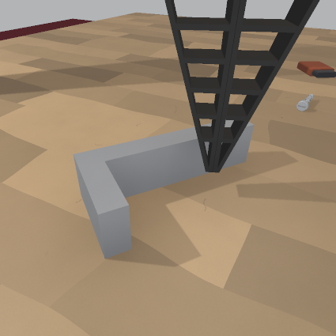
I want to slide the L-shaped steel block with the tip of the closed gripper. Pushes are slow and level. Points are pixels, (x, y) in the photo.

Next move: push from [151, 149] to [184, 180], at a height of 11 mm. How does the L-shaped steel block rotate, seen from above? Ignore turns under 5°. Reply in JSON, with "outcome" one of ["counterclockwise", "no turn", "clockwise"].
{"outcome": "clockwise"}
